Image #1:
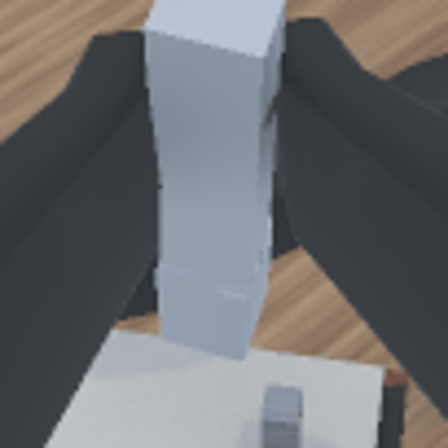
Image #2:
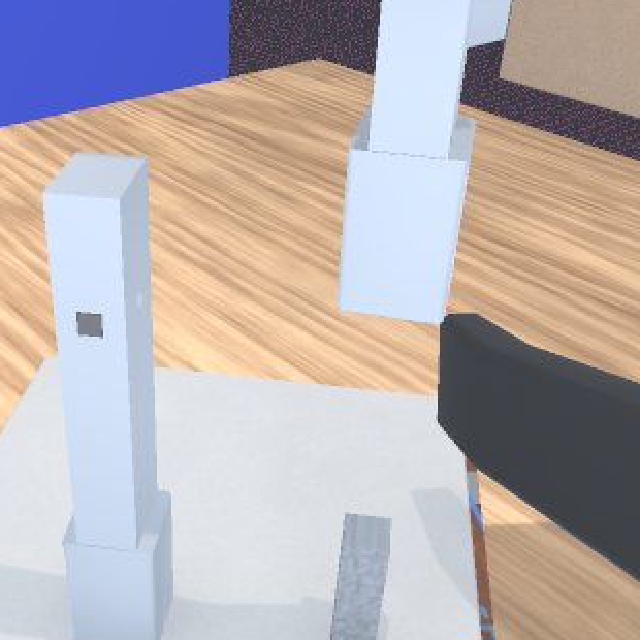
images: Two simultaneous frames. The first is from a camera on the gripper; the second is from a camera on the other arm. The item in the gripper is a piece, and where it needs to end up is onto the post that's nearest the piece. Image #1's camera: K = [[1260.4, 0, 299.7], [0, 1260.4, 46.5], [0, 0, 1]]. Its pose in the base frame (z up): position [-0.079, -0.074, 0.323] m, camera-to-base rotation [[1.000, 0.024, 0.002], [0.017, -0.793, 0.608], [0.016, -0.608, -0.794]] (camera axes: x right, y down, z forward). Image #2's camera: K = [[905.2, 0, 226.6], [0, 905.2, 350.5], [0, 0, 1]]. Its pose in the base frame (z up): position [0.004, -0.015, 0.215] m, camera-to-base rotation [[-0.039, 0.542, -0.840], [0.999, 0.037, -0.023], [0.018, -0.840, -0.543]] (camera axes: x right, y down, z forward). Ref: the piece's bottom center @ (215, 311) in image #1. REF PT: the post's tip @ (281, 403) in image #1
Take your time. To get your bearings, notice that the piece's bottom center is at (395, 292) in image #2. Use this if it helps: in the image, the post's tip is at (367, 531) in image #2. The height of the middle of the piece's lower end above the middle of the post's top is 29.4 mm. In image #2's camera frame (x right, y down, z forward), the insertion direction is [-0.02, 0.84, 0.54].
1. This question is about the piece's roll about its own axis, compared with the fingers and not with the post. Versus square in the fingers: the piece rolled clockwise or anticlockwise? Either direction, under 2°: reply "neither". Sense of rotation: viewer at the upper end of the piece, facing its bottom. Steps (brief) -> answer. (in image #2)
Across its bottom, its midline runs from (344, 284) to (447, 299)
Square in the fingers, that would run from (344, 294) to (445, 289)
So it's rolled about 21° clockwise
=> clockwise

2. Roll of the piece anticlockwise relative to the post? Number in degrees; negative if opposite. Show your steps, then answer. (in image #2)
Across its bottom, its midline runs from (344, 284) to (447, 299)
Matched to the post, that would run from (343, 288) to (447, 296)
So it's rolled about 7° clockwise
=> -7

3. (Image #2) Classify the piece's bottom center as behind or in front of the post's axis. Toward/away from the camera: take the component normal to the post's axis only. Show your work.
Image #2: bottom at (395, 292), post at (367, 531)
Image #1: bottom at (215, 311), post at (281, 403)
Let g be the gap along the axis, d the offset away from image #2's camera, and s the offset to the right in image #2
s ≈ -0.6 mm
In image #2 it looks 27.8 mm out along the axis: 0.73 g + 0.69 d = 27.8
In image #1 it looks -9.3 mm across the axis (right is positive): -0.98 d + 0.2 s = -9.3
Solving: g = 29.2 mm, d = 9.4 mm
=> behind

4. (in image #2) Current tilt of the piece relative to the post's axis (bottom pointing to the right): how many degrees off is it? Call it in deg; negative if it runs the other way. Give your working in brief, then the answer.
Bottom at (395, 292)
30 mm back along its center line: (426, 30)
If it were straight, that would be at (431, 27)
The difference has a component of 4.3 px to the left
At about 10.3 px/mm, that's 4.3 / 10.3 = 0.4 mm
Its upper end leans asin(0.4 / 30) = 1° that way, so its bottom points to the right
=> 1

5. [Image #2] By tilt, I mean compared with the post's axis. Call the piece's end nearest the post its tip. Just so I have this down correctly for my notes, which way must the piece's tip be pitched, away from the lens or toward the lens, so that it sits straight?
Toward

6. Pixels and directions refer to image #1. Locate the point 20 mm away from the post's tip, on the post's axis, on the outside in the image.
(282, 349)

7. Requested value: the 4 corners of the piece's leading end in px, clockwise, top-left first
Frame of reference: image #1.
(187, 262), (269, 284), (244, 363), (159, 339)

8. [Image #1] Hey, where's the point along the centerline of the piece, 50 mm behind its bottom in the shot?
(215, 112)

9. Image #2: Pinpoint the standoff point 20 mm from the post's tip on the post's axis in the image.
(385, 403)

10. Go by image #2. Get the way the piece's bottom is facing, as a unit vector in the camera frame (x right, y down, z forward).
[0.01, 0.82, 0.57]

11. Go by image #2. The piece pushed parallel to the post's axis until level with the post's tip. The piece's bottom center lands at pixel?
(369, 482)

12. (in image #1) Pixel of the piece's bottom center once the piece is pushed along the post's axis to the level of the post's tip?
(222, 395)

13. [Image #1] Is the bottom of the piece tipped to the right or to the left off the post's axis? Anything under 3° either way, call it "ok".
ok

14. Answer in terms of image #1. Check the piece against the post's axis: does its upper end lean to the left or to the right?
right
